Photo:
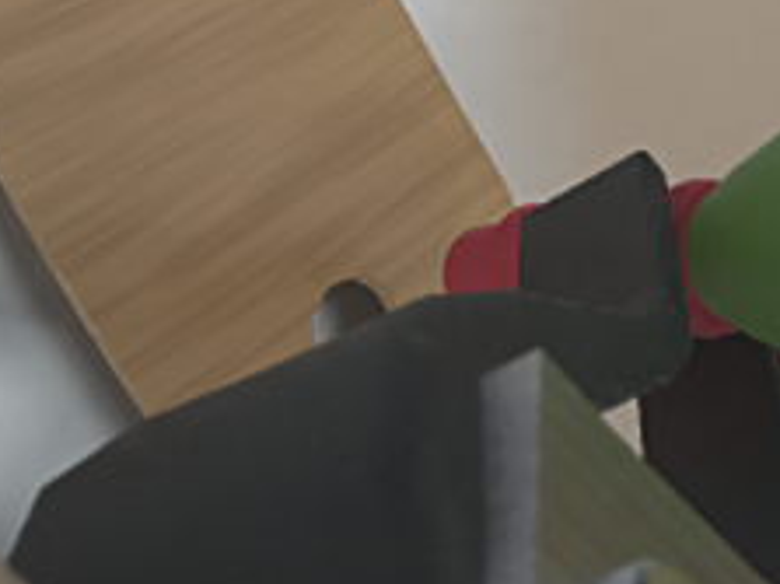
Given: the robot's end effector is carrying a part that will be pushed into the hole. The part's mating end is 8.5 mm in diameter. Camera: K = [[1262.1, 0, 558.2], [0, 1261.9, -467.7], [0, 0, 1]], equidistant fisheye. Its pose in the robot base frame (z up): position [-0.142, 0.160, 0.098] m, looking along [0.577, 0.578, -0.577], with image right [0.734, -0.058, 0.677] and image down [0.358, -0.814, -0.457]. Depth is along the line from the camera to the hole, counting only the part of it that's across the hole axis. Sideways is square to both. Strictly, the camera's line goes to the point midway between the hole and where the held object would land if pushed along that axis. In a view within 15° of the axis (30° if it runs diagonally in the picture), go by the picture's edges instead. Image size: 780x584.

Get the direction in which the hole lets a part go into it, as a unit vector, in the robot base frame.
[0.00, 0.00, -1.00]
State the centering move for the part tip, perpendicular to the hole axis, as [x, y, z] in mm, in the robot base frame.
[-4.3, -4.2, 0.0]
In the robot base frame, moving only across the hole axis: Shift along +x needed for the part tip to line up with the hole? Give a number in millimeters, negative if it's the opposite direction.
-4.3
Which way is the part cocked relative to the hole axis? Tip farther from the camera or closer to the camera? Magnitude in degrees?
Closer, 0.2°
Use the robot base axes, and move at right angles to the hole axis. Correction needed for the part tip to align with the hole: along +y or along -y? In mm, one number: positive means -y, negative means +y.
4.2
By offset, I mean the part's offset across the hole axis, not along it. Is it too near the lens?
No
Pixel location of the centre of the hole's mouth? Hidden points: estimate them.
(360, 329)
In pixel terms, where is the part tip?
(483, 277)
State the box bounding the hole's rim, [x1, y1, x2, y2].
[315, 278, 404, 379]
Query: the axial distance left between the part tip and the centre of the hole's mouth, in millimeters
10.8 mm
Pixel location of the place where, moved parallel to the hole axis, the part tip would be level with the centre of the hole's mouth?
(401, 281)
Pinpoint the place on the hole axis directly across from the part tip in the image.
(442, 329)
